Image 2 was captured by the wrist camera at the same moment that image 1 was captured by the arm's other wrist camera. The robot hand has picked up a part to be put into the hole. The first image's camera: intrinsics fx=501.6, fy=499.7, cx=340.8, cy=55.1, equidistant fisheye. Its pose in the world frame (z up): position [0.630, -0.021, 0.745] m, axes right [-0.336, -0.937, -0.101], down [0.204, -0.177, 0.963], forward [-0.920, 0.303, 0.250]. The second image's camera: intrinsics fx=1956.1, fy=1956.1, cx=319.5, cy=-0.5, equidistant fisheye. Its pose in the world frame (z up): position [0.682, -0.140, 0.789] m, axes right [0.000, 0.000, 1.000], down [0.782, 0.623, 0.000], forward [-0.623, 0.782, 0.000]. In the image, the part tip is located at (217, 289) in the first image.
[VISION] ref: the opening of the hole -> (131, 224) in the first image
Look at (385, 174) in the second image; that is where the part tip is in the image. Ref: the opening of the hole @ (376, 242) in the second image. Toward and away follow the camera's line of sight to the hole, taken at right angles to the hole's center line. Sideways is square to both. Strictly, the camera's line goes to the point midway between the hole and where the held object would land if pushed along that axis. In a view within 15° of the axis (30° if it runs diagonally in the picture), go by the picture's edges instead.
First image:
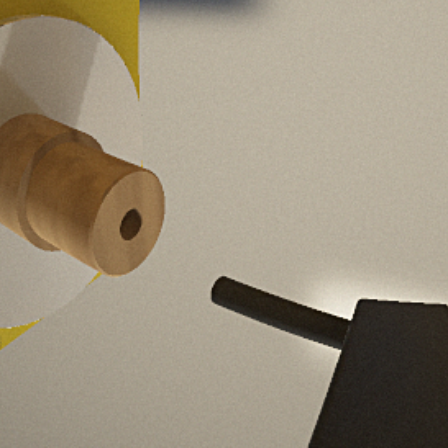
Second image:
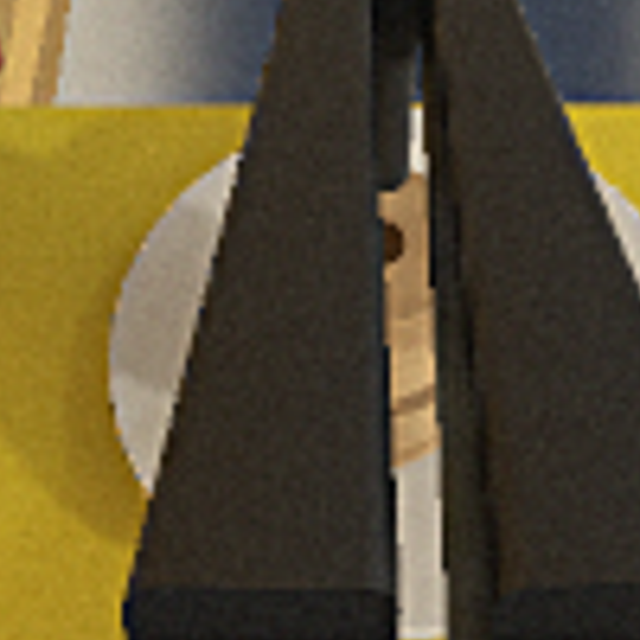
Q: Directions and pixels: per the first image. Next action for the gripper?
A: Shift the part 3.9 mm toward the top of the picture and 3.5 mm away from the viewer. Then push it straight in.
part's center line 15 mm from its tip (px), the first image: (316, 325)
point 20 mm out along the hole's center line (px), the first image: (233, 267)
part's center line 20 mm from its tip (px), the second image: (391, 41)
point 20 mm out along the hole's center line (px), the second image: (381, 129)
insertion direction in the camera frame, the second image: [0.00, 0.62, 0.78]
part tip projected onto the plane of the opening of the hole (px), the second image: (379, 286)
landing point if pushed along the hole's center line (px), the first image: (110, 240)
